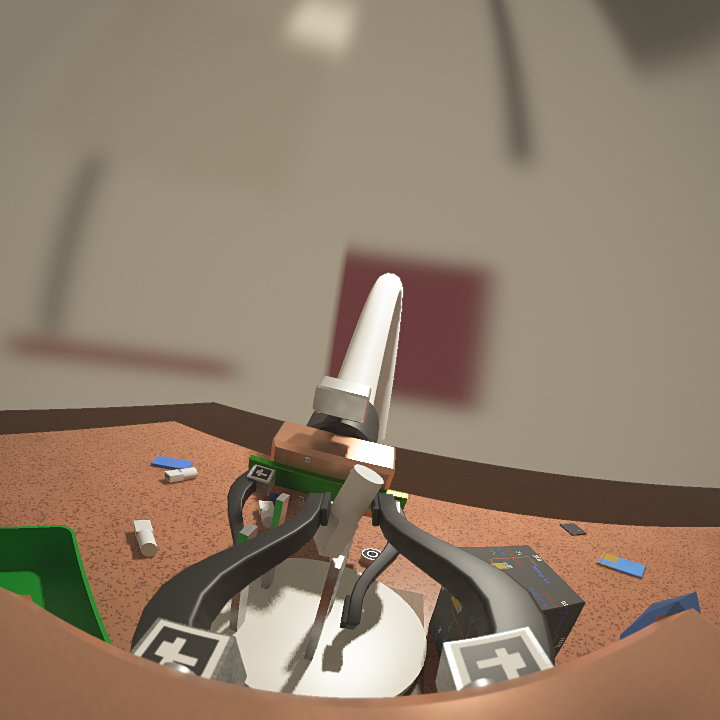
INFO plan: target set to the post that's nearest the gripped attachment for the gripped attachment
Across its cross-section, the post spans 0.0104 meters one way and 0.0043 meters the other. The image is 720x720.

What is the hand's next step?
Swing the gripped attachment's back end 15° left, pivoting on its leading end. Roll it 30° clockwise, as seen from its back end. Move the gripped attachment 7.0 mm right and 4.0 mm to the near side. Then slide it straight on.
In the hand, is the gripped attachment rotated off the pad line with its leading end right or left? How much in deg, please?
29° left
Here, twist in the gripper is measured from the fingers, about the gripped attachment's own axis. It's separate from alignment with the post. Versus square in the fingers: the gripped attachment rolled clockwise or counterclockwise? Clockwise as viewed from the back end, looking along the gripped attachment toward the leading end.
counterclockwise
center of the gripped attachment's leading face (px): (324, 546)
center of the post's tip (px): (337, 561)
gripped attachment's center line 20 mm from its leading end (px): (346, 511)
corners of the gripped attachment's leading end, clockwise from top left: (311, 532), (329, 537), (337, 559), (319, 555)
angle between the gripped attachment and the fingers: 87°
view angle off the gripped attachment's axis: 58°
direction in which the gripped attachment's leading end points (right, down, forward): [-0.48, 0.88, 0.04]
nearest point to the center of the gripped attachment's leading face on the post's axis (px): (339, 554)
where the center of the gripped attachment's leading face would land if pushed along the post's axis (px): (322, 552)
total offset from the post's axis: 8.1 mm
